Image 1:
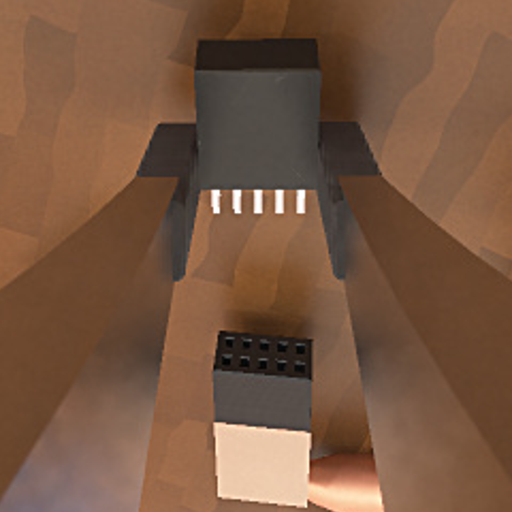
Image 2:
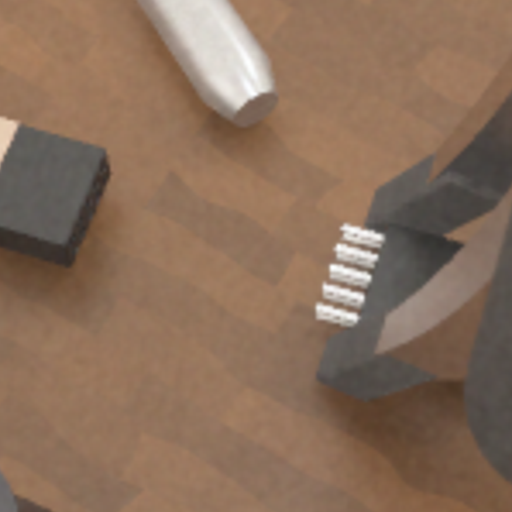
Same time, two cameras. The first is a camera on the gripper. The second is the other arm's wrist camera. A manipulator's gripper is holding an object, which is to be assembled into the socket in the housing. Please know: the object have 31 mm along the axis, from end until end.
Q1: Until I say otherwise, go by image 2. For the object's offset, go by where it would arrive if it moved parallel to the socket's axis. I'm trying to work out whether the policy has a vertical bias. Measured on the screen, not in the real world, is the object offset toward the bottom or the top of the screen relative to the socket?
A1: Top
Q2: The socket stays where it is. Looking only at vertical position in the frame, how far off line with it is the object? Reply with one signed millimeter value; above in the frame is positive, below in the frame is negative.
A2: +0.8 mm
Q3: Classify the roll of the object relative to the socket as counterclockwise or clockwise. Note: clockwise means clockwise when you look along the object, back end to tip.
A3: counterclockwise
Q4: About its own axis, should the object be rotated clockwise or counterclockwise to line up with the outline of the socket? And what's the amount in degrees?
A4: clockwise, 5.9 degrees
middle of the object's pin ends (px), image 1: (258, 202)
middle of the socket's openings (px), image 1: (263, 354)
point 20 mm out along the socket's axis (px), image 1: (263, 284)
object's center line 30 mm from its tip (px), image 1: (257, 57)
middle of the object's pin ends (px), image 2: (330, 271)
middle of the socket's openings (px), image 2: (89, 208)
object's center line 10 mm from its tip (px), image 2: (390, 288)
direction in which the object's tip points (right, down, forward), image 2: [-0.96, -0.26, 0.14]
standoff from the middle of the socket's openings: 40.9 mm
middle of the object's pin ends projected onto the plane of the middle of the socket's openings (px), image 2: (90, 203)
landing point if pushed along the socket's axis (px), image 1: (259, 356)
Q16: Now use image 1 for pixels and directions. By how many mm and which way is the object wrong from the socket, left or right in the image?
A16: 0.8 mm left
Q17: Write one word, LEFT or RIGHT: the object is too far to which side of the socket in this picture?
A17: LEFT
